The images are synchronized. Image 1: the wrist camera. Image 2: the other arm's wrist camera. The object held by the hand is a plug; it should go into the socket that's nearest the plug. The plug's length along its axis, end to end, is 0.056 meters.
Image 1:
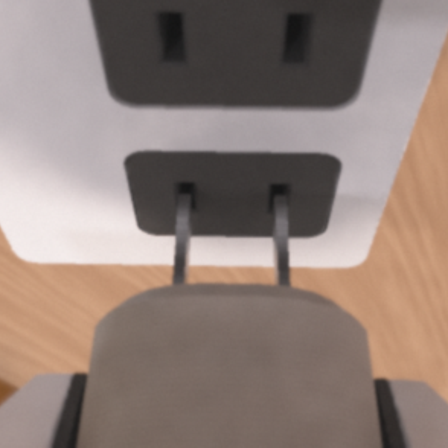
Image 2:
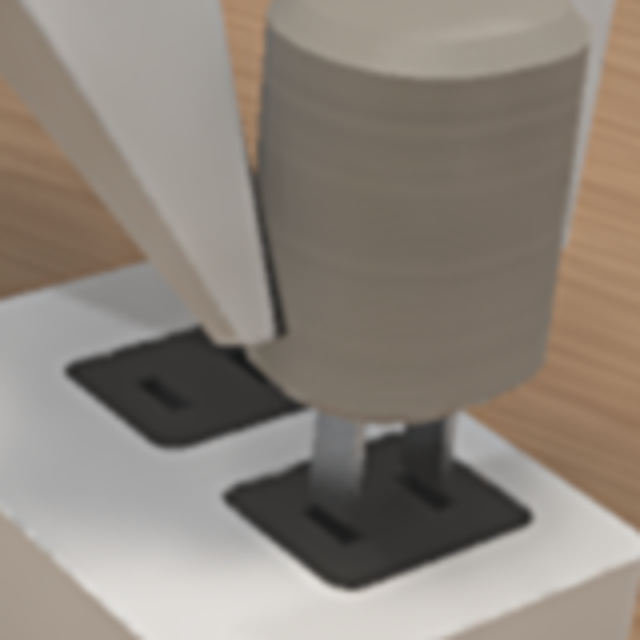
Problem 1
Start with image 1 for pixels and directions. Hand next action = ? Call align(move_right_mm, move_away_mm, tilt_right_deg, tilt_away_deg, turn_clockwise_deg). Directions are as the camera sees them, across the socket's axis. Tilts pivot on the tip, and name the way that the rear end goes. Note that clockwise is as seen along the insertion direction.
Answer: align(0.0, 0.4, 0, 0, 0)

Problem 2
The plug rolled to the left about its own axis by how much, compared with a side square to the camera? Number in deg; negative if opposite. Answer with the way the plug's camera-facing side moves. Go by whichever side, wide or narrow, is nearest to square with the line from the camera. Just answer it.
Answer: 0.0
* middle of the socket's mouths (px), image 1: [232, 198]
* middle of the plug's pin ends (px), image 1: [232, 204]
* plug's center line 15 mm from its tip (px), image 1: [230, 313]
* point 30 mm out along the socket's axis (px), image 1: [229, 442]
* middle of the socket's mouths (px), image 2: [378, 506]
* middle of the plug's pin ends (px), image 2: [378, 495]
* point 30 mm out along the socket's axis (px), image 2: [409, 252]
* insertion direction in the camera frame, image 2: [-0.03, 0.85, 0.53]
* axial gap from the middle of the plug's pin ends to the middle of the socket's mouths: 1 mm
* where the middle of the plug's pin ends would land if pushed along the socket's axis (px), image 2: [376, 504]
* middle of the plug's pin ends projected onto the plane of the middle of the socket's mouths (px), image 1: [232, 197]
